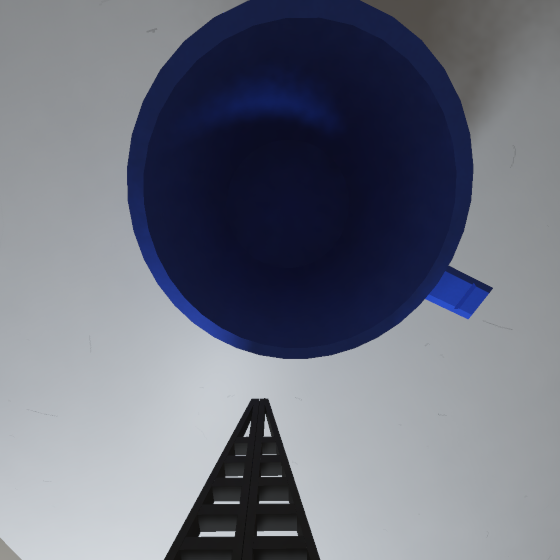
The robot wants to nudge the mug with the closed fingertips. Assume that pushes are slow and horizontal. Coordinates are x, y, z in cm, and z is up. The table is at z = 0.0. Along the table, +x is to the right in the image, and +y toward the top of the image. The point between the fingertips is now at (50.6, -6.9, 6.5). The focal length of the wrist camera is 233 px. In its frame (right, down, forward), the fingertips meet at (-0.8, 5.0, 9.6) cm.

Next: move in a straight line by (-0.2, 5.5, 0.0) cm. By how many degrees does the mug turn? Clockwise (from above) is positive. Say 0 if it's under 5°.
10

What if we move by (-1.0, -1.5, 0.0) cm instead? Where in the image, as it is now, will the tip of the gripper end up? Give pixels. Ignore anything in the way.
(237, 430)

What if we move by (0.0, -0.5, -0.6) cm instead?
(261, 399)

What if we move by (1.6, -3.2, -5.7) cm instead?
(291, 372)
